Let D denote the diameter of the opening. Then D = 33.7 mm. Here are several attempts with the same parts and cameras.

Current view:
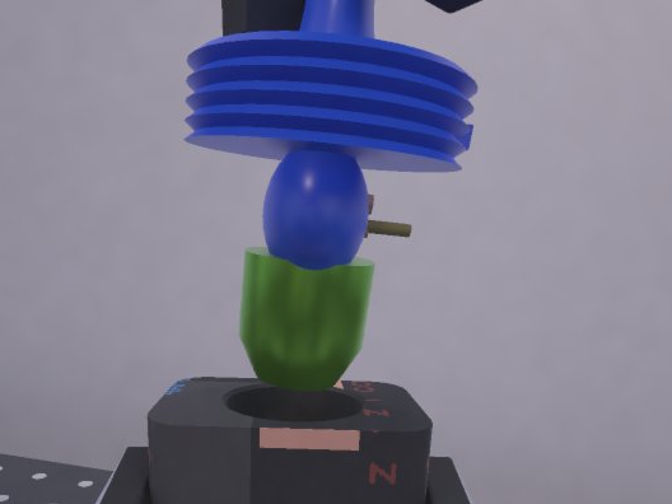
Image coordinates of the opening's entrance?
(294, 399)

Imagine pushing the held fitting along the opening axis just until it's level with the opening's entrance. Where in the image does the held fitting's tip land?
(295, 399)

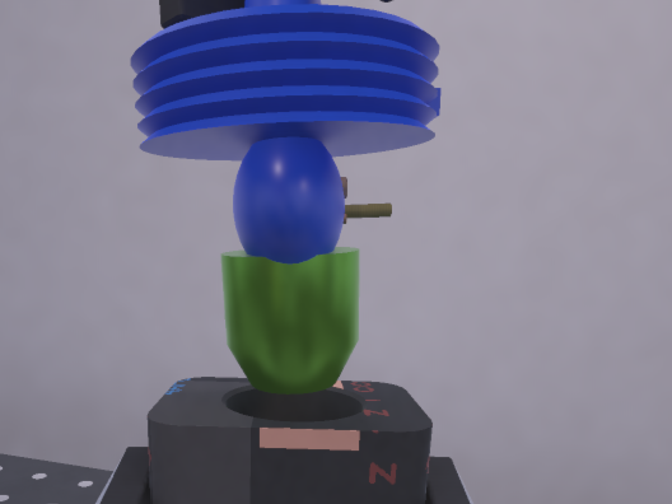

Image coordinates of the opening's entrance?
(294, 399)

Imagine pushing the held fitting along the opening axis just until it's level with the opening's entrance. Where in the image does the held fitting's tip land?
(292, 407)

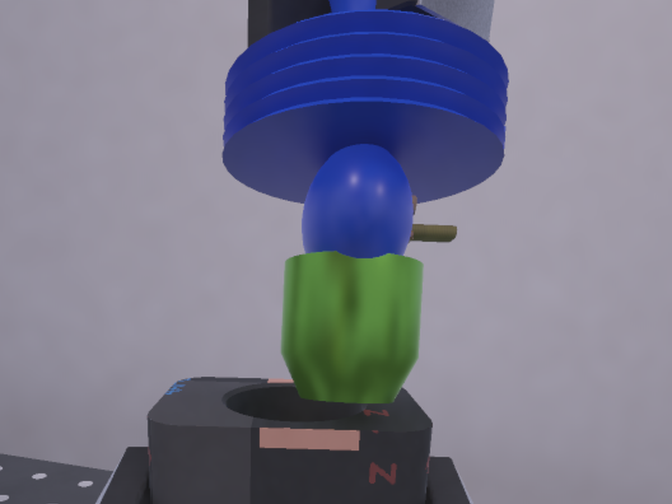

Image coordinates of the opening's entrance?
(294, 399)

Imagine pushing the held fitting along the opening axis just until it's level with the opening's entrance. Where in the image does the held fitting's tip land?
(345, 418)

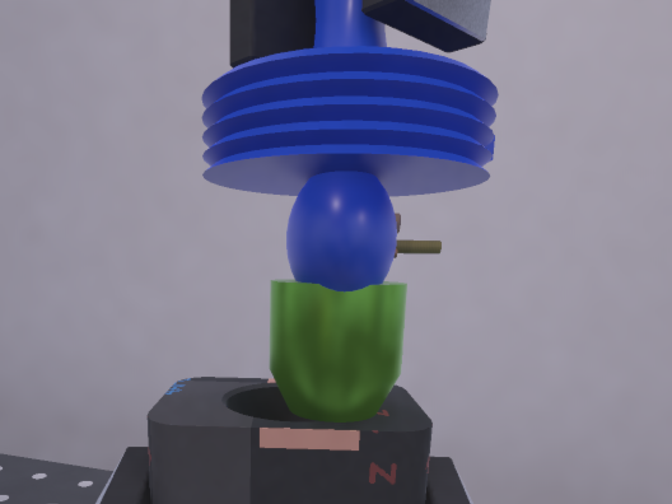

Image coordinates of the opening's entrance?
(294, 399)

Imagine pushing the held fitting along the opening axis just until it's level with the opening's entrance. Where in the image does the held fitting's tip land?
(332, 410)

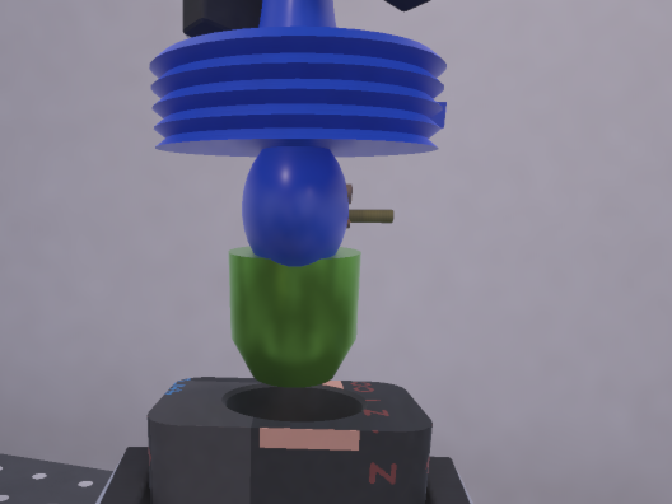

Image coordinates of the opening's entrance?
(294, 399)

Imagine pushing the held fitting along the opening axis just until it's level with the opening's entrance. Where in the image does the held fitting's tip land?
(292, 399)

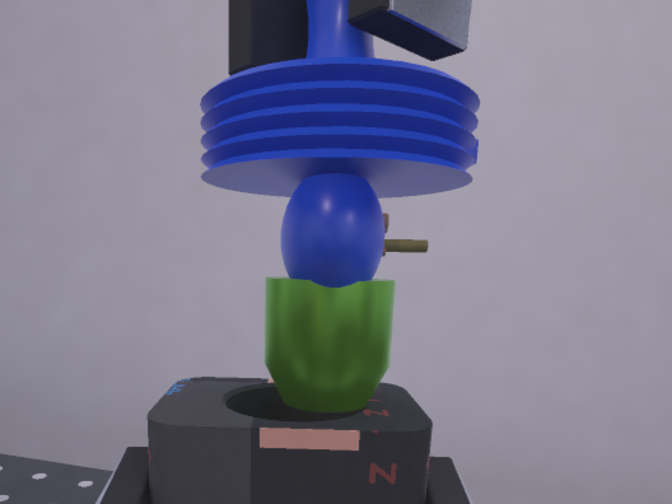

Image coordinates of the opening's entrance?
(294, 399)

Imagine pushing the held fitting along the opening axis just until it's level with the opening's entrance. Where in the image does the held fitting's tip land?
(324, 403)

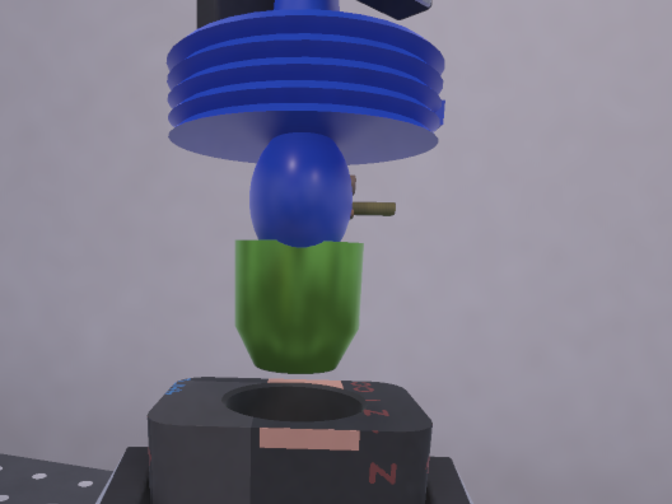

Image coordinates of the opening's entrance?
(294, 399)

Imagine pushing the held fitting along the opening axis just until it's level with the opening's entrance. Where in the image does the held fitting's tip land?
(294, 399)

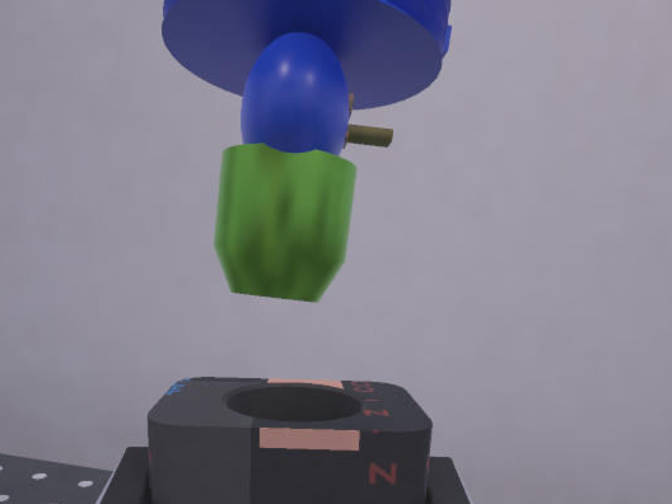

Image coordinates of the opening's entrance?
(294, 399)

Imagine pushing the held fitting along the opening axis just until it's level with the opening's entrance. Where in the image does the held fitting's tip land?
(272, 404)
